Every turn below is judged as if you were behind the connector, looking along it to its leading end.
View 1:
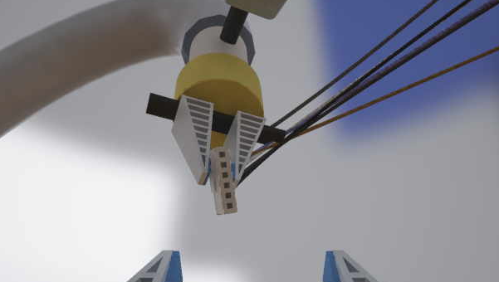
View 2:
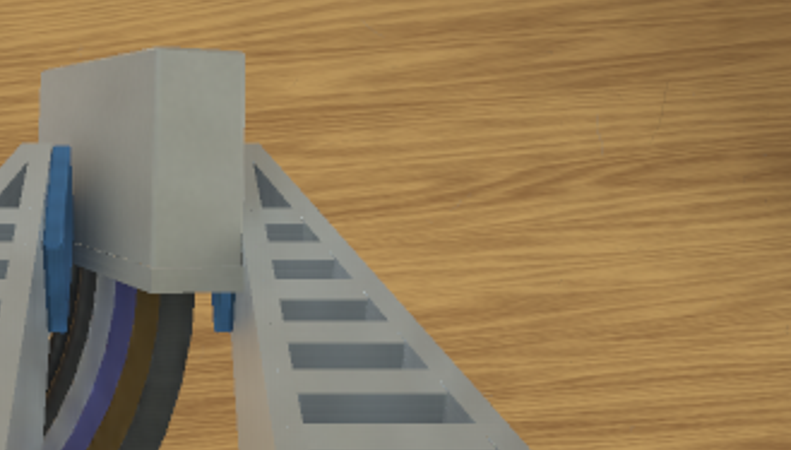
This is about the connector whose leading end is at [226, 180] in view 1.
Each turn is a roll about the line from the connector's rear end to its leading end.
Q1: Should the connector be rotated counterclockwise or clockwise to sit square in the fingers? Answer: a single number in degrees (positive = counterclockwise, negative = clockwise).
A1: 20
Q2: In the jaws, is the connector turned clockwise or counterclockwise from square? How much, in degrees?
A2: 20 degrees clockwise
